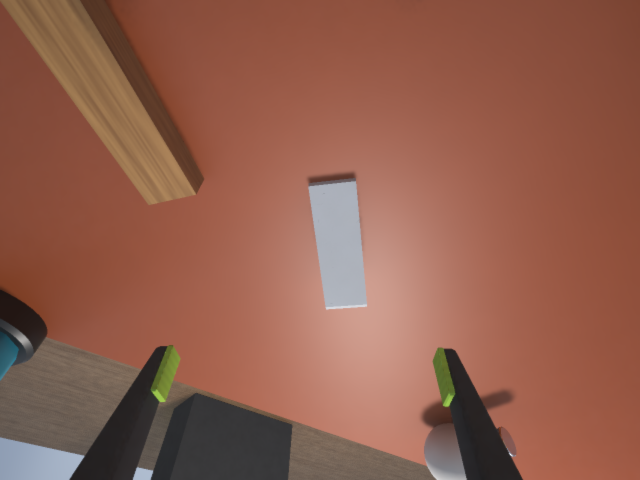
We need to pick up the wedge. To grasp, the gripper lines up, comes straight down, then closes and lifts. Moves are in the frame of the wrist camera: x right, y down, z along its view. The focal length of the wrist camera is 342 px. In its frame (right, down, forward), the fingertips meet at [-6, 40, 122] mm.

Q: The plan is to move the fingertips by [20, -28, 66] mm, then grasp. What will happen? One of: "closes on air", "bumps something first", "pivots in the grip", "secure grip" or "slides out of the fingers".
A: secure grip
